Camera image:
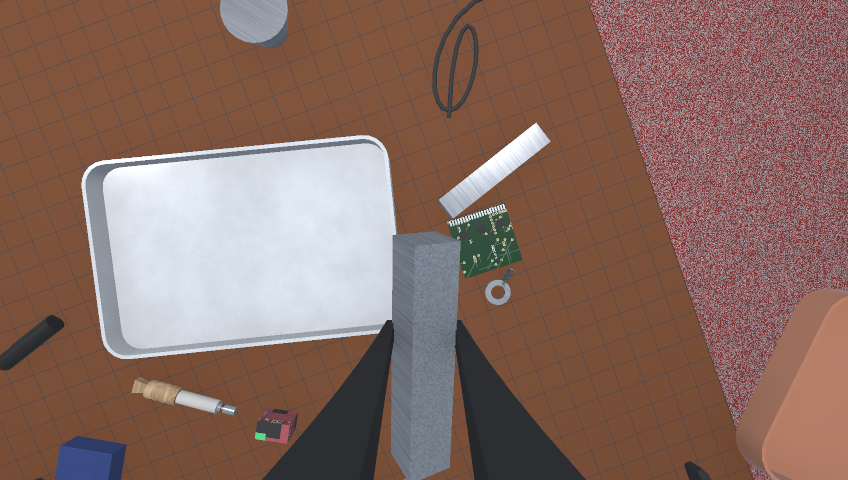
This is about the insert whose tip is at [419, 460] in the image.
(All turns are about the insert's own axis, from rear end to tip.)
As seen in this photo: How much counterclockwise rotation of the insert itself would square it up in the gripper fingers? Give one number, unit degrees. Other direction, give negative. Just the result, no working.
-28.2
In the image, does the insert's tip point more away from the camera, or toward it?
Away
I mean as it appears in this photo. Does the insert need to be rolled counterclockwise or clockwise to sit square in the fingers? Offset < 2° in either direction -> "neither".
Clockwise
